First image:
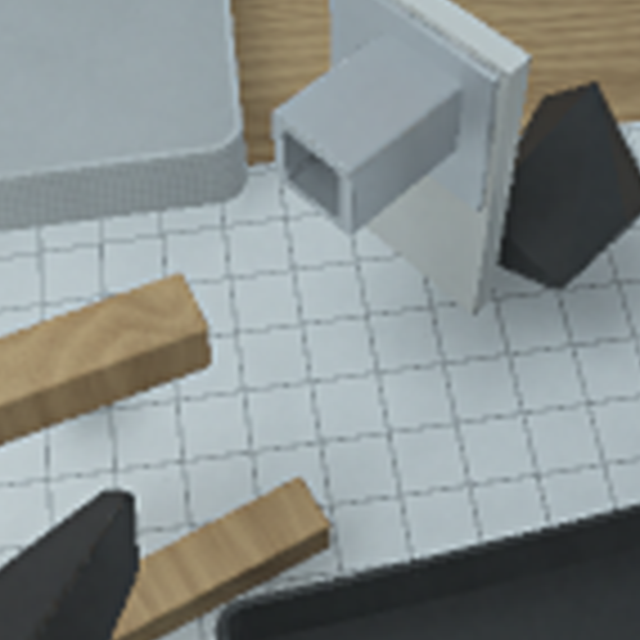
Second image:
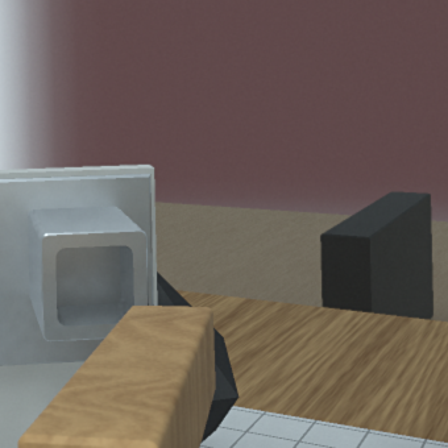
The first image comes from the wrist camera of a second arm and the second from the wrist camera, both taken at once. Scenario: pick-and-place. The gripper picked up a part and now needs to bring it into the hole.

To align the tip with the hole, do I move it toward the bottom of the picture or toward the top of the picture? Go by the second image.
up
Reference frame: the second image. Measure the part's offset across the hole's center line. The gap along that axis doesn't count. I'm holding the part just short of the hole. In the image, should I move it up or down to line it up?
up
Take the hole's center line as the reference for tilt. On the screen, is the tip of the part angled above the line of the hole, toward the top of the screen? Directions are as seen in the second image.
No
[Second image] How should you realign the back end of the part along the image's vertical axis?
Tilt it down
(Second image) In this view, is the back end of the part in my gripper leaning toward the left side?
Yes
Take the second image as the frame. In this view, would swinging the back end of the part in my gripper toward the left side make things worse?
Yes
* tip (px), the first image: (197, 319)
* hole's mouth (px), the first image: (311, 175)
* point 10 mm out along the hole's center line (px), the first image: (284, 197)
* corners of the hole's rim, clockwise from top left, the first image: (281, 127), (340, 173), (341, 222), (285, 177)
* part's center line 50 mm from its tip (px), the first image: (13, 387)
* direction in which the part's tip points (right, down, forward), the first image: [0.89, -0.35, 0.29]
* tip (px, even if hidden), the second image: (172, 347)
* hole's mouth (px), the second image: (95, 285)
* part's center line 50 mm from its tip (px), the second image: (142, 406)
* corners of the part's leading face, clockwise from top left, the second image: (133, 308), (209, 310), (212, 388), (135, 385)
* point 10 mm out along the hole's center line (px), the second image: (100, 294)
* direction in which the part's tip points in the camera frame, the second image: [0.24, 0.08, 0.97]
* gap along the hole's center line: 0.0509 m
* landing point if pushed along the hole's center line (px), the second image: (131, 294)
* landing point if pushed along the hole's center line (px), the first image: (338, 203)
